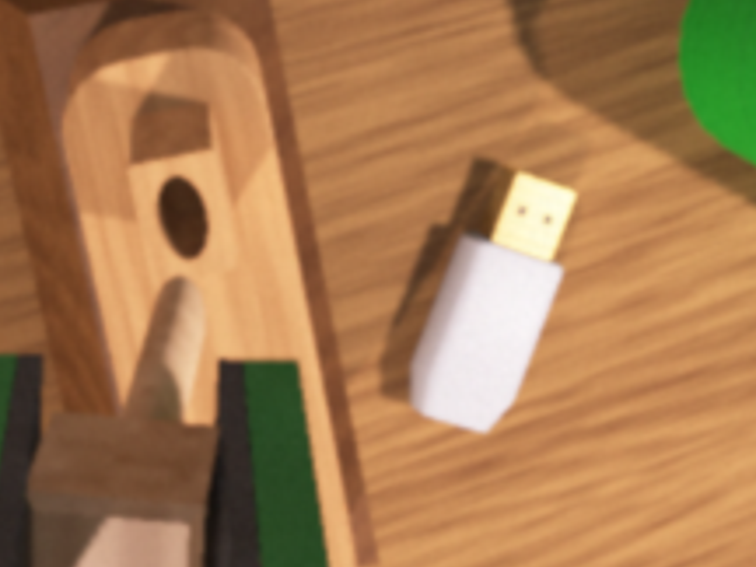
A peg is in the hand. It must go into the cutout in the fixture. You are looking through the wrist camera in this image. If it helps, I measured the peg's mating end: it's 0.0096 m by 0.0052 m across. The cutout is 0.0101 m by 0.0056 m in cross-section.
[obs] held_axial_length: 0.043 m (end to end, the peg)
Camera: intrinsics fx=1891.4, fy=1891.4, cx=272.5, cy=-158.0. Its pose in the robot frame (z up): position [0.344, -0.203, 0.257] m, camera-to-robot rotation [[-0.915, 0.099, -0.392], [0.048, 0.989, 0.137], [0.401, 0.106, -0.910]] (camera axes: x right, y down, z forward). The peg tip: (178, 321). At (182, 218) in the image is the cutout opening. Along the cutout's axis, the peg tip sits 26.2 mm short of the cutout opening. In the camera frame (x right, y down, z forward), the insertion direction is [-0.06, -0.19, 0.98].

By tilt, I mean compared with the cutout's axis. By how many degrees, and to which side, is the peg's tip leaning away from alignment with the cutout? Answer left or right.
7 degrees, right

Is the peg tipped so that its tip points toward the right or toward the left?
Its tip points toward the right.

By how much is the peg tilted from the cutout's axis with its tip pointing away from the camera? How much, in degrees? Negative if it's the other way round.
-2

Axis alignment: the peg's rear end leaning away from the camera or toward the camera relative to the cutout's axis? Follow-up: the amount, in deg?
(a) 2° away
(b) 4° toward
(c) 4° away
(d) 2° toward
a

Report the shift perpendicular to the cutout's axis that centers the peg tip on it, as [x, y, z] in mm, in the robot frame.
[-0.6, 0.1, 0.2]

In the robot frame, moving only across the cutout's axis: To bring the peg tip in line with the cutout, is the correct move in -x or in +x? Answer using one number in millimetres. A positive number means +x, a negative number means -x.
-1

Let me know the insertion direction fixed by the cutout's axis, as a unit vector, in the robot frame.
[-0.35, -0.05, -0.93]

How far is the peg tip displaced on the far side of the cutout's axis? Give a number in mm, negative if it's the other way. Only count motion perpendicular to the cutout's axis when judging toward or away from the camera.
0

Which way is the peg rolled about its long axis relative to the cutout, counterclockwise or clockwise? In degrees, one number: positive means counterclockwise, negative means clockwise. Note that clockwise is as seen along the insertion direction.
-13

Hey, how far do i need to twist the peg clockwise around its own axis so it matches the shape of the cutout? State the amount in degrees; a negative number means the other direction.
-13

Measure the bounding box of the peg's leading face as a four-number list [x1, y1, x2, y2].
[151, 275, 205, 366]

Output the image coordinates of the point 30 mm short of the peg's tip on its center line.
(133, 492)

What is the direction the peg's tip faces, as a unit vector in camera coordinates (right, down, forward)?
[0.07, -0.22, 0.97]

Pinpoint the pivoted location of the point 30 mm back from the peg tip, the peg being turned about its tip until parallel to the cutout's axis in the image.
(181, 482)

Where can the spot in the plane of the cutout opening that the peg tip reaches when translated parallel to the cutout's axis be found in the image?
(176, 217)
